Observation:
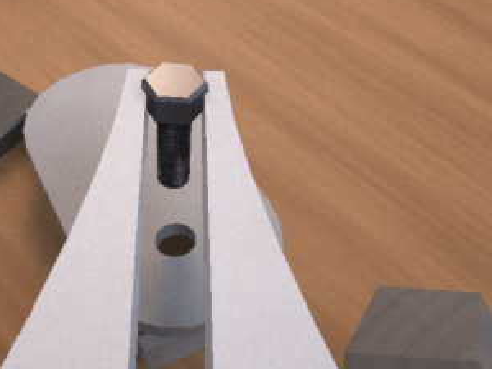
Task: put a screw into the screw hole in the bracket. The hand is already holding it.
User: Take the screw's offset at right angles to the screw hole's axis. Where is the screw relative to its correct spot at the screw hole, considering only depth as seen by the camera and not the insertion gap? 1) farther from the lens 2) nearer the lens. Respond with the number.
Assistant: 1

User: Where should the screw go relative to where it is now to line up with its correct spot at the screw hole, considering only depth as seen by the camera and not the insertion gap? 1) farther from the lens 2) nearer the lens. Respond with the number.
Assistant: 2

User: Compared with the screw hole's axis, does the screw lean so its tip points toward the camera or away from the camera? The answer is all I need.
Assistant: toward

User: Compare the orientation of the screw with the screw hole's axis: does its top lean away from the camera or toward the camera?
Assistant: away

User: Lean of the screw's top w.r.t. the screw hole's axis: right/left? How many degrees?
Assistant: right, 4 degrees

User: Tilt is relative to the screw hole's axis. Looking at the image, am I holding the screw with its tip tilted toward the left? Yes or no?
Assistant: Yes

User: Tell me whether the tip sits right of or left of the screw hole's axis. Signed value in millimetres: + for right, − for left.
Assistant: 1

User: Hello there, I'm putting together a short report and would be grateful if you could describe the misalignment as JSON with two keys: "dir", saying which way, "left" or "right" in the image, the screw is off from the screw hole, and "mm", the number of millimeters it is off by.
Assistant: {"dir": "right", "mm": 1}

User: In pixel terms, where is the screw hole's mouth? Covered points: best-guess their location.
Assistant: (175,239)

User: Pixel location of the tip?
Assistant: (173,177)

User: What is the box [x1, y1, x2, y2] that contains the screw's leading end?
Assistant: [157, 166, 189, 189]

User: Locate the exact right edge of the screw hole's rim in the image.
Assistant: (196,237)

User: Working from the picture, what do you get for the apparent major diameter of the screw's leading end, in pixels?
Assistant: 32 px

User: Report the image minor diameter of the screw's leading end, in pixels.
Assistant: 23 px

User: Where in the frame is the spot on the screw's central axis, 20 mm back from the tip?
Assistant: (174,91)

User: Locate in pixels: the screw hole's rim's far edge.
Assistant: (173,223)

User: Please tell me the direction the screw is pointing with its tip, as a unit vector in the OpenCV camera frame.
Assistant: [-0.02, 0.76, 0.65]

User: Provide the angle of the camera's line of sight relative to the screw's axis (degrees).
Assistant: 43 degrees

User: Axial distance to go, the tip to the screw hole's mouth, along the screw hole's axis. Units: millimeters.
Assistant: 7 mm

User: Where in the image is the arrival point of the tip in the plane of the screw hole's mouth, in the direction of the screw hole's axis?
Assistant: (175,202)

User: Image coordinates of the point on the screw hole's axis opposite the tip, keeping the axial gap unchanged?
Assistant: (173,216)
